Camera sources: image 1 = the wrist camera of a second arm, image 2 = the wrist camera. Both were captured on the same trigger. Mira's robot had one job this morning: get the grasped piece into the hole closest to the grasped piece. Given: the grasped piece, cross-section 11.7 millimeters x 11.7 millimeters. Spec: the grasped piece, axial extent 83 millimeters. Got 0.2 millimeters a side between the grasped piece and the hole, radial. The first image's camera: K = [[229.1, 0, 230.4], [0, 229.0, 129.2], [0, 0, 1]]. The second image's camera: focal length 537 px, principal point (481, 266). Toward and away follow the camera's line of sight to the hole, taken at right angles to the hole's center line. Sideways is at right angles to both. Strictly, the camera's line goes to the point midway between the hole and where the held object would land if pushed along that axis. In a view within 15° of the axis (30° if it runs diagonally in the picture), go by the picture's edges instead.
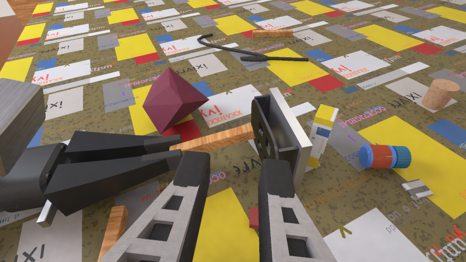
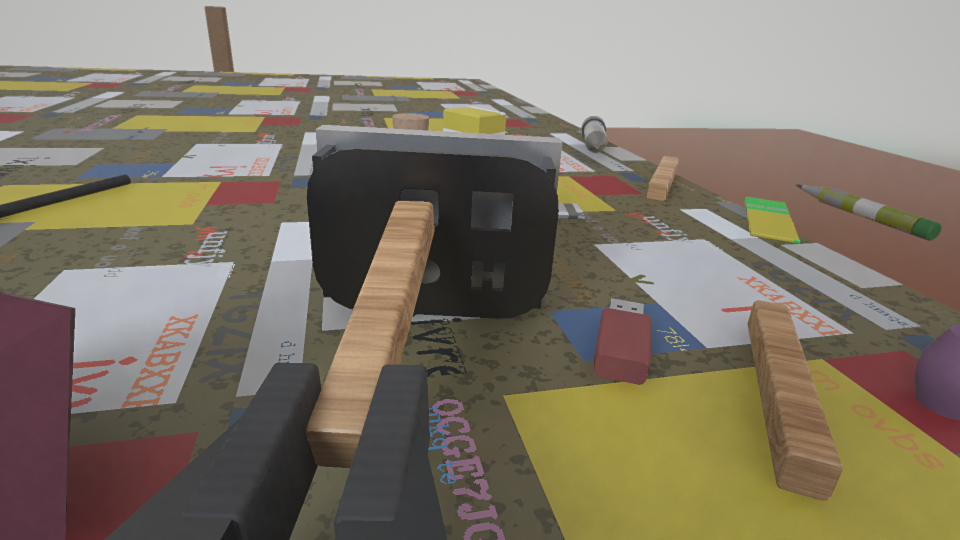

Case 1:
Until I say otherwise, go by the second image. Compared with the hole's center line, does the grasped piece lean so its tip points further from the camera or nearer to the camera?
nearer
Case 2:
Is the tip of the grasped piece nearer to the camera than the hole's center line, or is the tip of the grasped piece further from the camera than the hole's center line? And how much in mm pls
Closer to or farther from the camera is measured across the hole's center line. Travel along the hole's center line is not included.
further, 0.7 mm
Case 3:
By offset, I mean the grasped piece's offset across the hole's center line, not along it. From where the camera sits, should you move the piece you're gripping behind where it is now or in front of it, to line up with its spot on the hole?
In front
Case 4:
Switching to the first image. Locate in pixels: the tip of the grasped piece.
(253, 130)
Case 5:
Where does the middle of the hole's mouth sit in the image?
(260, 129)
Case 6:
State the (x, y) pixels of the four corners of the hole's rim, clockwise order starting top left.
(259, 120), (262, 128), (262, 138), (258, 129)
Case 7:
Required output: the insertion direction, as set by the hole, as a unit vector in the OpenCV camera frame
[0.98, -0.16, 0.10]
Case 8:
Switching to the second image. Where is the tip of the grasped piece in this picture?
(415, 217)
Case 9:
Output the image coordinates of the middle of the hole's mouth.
(419, 208)
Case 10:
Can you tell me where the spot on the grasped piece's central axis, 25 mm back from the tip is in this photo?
(399, 264)
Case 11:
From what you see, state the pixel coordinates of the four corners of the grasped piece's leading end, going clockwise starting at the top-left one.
(396, 201), (431, 202), (433, 232), (399, 231)
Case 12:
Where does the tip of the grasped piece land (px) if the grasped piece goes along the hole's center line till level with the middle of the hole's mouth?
(418, 209)
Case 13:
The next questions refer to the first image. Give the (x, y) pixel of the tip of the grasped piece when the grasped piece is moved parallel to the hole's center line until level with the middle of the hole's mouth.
(260, 129)
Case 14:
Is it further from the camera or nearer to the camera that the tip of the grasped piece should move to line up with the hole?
nearer
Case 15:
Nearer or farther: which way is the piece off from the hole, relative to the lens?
Farther
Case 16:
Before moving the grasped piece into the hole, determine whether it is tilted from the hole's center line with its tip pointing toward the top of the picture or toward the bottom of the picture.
up
